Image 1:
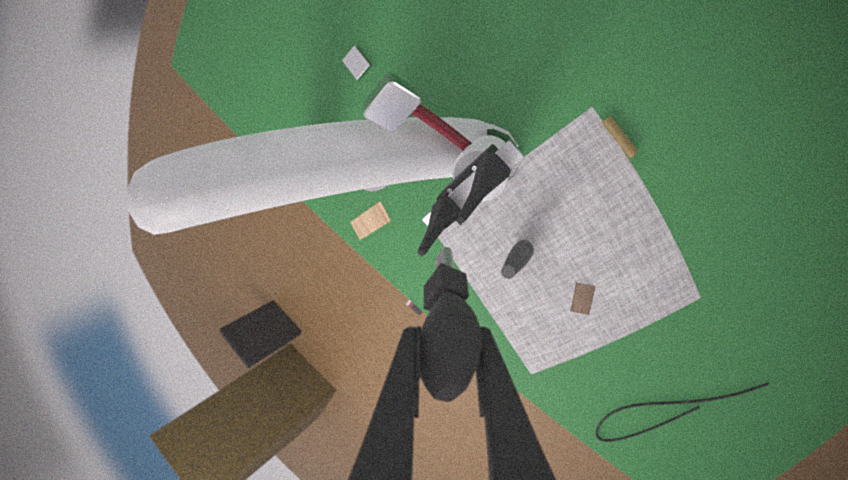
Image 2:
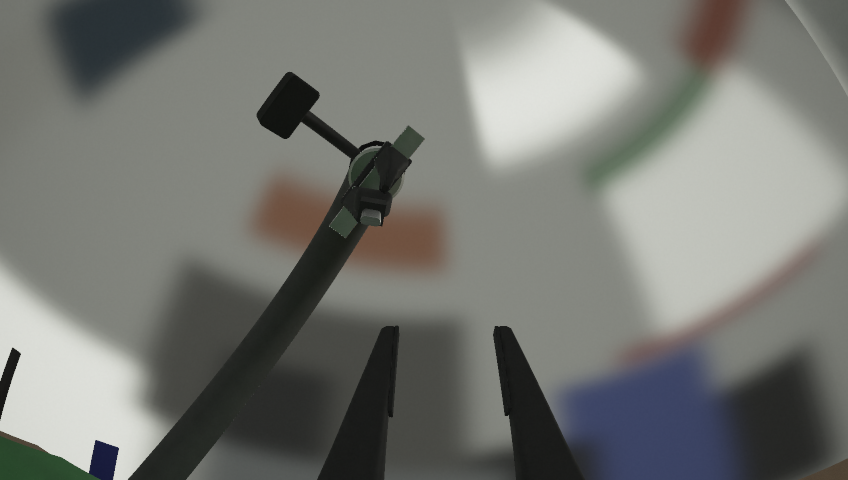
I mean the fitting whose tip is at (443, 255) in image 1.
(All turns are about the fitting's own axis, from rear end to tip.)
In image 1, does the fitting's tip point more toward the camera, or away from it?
Away

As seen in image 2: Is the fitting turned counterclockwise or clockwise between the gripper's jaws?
Counterclockwise
